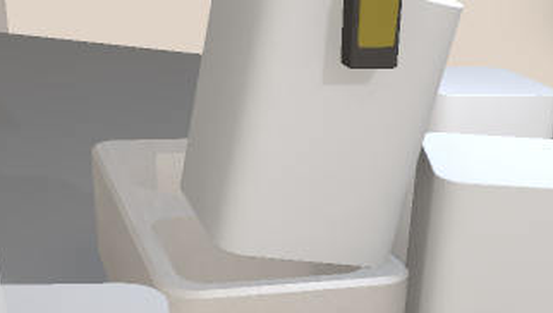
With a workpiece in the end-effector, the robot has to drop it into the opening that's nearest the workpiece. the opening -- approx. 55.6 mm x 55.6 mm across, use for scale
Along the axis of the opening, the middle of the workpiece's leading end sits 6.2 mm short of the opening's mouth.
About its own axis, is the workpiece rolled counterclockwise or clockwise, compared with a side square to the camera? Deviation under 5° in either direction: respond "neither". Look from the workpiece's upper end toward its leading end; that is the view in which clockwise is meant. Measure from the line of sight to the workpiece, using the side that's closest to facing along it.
Counterclockwise
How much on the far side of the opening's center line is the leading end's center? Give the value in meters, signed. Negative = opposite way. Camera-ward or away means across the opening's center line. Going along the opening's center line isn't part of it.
0.0021
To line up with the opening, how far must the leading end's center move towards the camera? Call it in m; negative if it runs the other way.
0.0021
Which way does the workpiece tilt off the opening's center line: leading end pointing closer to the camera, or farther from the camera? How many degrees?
1° farther
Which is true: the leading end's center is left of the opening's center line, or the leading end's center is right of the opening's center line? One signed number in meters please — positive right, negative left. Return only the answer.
0.0082
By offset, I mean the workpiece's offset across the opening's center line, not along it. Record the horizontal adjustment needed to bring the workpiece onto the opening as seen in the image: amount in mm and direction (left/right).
8.2 mm left
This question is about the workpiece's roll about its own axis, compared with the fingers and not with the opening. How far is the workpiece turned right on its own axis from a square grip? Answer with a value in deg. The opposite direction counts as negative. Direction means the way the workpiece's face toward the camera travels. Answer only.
0
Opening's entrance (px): (254, 244)
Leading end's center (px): (281, 223)
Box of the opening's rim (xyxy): [146, 210, 371, 285]
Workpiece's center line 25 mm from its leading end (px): (300, 143)
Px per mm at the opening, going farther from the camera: 1.2
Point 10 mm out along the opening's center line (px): (254, 212)
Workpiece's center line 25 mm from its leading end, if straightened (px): (284, 140)
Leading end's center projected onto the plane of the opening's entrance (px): (281, 242)
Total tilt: 11°
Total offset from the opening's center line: 0.0085 m
